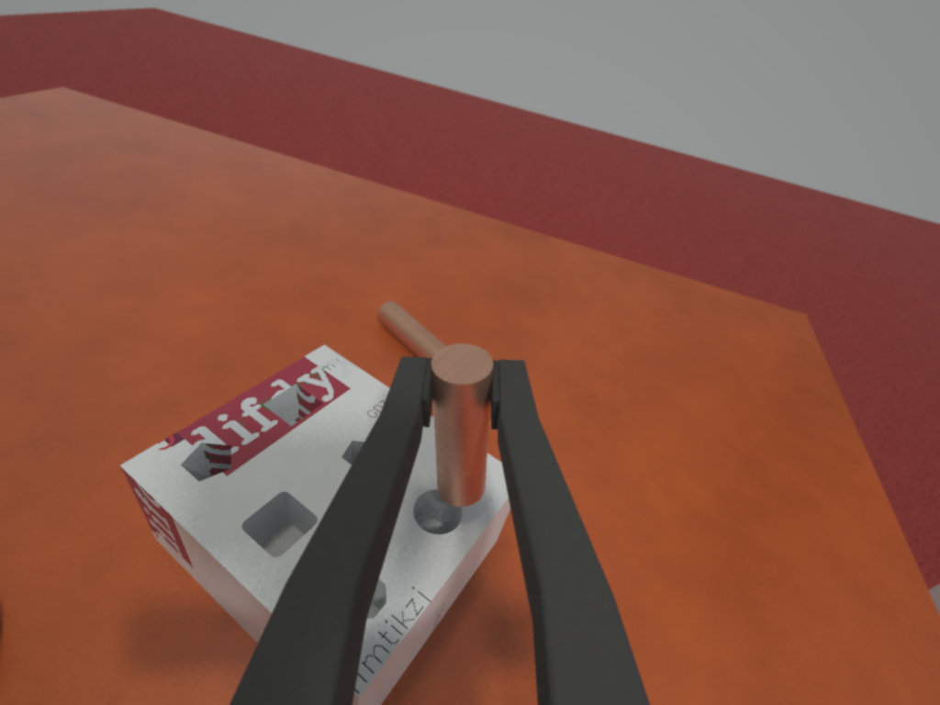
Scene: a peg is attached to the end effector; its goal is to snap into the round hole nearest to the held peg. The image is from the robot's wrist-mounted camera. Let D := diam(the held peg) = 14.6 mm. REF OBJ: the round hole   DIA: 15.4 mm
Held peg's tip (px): (461, 485)
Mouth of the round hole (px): (438, 511)
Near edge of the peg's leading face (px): (456, 506)
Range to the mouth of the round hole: 15.7 cm
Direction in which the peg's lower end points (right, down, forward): [-0.02, 0.76, 0.64]
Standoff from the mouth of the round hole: 10 mm
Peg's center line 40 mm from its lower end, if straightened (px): (487, 394)
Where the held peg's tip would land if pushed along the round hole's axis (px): (456, 502)
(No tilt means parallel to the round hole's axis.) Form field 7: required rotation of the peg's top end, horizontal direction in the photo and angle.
Right, 9°
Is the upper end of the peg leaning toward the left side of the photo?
Yes
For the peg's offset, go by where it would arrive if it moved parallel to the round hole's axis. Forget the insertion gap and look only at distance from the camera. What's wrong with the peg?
Too far from the camera.
